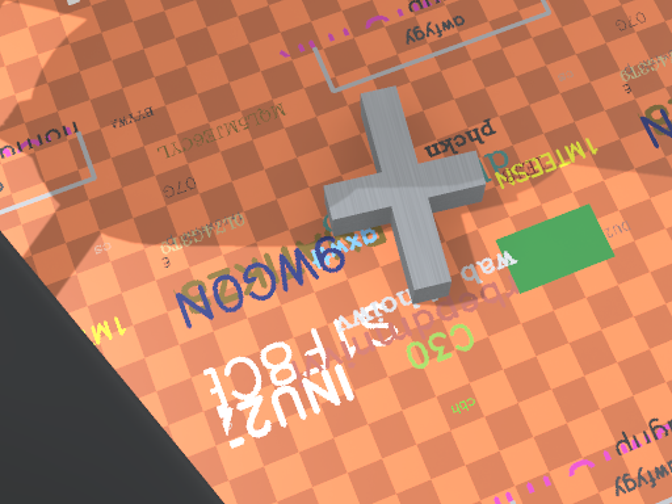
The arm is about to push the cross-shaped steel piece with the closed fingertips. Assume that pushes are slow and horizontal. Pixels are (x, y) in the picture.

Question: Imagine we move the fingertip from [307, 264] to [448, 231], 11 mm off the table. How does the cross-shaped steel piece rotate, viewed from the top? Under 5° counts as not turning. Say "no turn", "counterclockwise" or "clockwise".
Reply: counterclockwise
